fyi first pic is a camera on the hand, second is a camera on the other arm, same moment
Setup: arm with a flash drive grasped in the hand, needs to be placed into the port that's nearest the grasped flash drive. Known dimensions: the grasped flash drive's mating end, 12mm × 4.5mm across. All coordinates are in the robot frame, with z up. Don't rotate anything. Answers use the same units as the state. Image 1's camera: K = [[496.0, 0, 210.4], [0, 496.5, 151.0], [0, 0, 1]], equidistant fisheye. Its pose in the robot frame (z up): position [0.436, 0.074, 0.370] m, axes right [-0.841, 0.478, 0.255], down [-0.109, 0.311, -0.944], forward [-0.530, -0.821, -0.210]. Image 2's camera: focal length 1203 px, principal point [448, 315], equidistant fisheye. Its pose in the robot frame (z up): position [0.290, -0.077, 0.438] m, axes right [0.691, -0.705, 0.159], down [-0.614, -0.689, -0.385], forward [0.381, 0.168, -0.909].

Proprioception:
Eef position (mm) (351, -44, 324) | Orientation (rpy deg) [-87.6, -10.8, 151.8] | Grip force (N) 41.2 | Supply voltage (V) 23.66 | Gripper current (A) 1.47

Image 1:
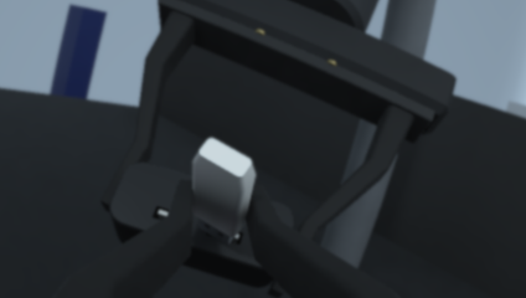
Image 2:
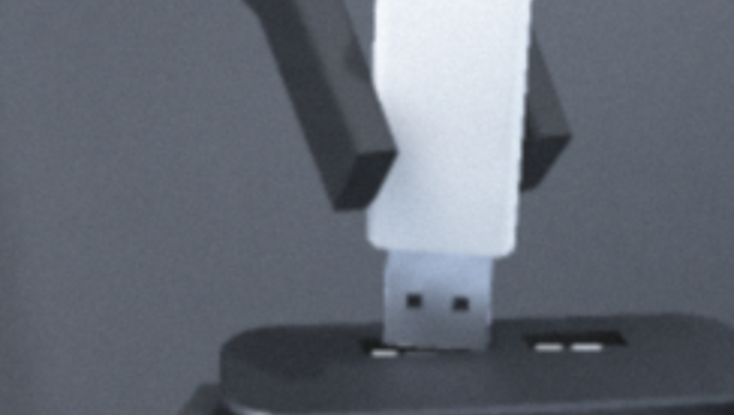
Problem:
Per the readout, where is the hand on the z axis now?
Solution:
324

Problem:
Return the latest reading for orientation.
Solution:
[-87.6, -10.8, 151.8]

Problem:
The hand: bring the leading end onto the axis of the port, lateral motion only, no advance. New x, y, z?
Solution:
(349, -42, 324)
